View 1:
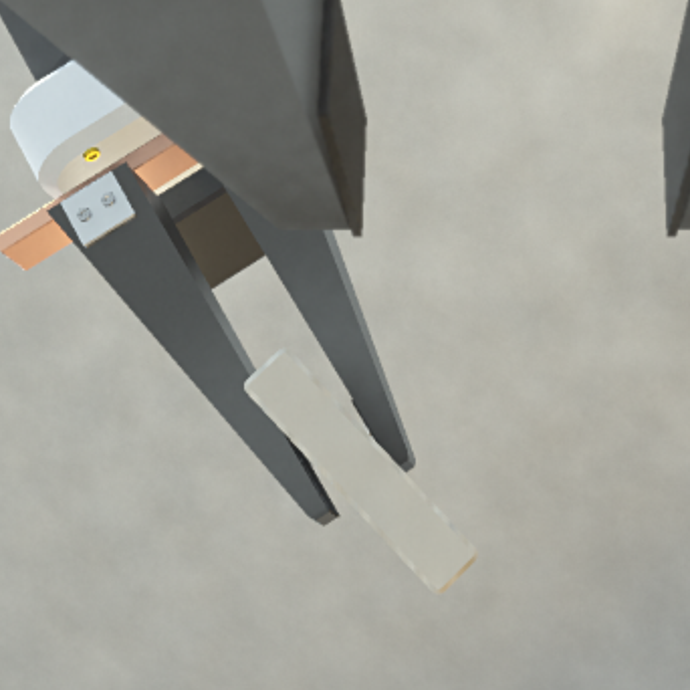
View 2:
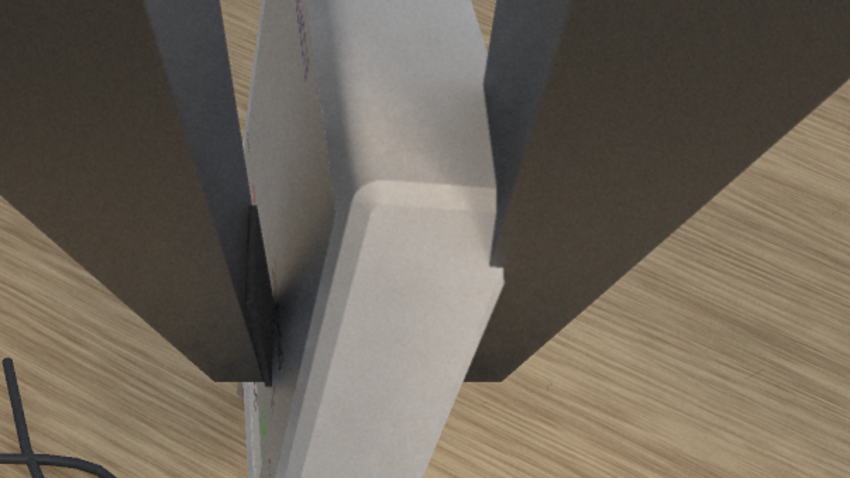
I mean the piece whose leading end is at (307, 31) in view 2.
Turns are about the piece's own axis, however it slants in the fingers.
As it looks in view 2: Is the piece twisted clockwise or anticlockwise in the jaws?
Clockwise

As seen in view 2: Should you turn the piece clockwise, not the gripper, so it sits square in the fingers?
No

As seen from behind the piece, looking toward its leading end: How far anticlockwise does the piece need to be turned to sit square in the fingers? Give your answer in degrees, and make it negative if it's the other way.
10.8
